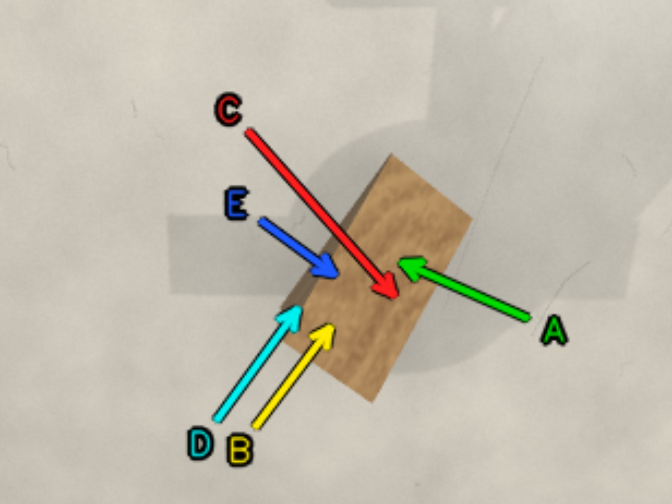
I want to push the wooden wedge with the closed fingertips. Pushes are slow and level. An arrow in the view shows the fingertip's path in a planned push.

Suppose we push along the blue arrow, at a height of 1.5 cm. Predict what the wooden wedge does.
It slides along with almost no turn.
